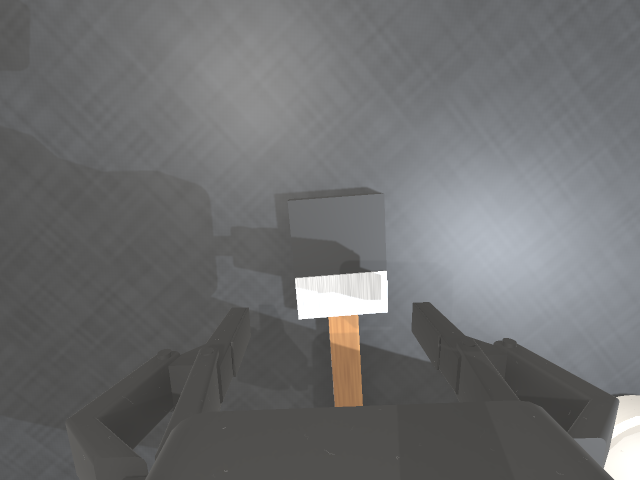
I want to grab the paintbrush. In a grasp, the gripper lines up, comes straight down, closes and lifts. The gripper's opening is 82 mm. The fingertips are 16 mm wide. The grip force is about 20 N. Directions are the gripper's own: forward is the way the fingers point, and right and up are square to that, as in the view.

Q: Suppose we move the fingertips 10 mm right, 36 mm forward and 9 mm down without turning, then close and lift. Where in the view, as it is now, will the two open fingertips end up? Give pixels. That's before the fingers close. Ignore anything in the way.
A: [277, 307] and [408, 303]

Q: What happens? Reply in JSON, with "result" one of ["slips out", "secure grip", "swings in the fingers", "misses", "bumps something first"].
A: {"result": "secure grip"}

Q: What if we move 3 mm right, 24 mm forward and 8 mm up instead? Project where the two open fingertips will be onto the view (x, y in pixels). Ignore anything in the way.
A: [262, 288] and [404, 284]

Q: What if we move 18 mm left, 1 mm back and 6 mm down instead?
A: [213, 335] and [376, 330]
